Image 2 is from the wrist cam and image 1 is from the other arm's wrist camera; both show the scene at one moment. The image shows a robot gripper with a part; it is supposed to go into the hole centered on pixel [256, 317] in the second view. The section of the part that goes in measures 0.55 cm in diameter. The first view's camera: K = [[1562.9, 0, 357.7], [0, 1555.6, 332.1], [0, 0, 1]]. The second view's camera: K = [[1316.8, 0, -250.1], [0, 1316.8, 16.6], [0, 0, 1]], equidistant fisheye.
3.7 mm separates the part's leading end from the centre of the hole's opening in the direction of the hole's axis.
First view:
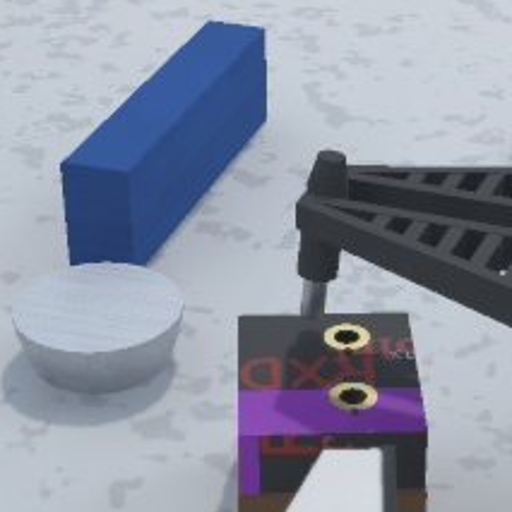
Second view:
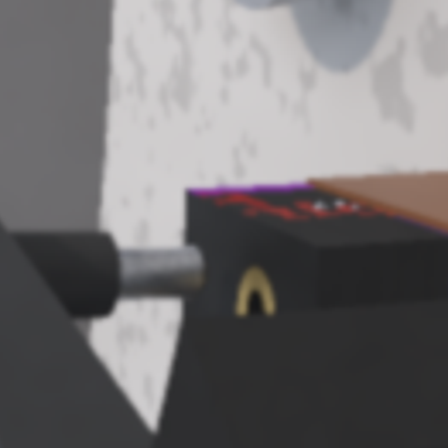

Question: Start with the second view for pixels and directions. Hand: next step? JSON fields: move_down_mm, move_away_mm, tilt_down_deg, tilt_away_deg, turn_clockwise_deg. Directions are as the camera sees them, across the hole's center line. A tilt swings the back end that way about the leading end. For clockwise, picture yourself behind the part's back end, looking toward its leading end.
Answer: {"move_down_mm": 5.1, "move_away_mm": -6.8, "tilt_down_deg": 1, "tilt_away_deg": 7, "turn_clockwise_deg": 0}
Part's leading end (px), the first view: (311, 315)
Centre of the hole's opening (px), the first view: (346, 336)
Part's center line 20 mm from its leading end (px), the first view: (321, 236)
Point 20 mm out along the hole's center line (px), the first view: (348, 260)
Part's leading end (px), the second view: (199, 272)
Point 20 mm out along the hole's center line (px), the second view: (68, 328)
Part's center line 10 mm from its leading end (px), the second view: (113, 274)
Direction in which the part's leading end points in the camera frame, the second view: [0.99, 0.04, 0.11]
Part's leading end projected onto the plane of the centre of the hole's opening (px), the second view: (231, 270)
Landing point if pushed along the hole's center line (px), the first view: (311, 329)
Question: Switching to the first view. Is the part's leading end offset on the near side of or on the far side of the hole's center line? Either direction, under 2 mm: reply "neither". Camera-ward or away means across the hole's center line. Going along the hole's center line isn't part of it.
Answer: Far side
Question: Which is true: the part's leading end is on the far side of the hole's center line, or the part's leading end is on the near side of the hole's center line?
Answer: Far side
